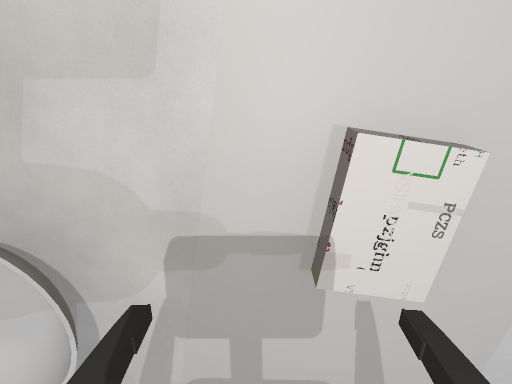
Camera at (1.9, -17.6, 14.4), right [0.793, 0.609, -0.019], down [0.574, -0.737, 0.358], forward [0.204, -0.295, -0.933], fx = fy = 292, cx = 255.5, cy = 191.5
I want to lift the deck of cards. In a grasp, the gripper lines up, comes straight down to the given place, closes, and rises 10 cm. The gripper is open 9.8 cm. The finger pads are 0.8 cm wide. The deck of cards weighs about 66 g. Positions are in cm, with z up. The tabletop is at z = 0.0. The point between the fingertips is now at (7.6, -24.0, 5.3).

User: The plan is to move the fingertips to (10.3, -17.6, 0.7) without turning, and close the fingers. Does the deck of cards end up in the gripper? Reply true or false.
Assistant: true

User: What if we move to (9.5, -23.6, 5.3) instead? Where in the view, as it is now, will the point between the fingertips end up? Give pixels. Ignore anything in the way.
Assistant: (316, 329)

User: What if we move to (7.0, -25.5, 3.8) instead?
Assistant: (243, 302)

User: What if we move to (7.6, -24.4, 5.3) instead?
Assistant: (269, 318)

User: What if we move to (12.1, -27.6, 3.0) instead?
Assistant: (297, 361)

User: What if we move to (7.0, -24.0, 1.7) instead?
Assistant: (261, 253)

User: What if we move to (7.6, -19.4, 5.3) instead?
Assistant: (358, 232)

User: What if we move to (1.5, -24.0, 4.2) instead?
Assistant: (152, 214)
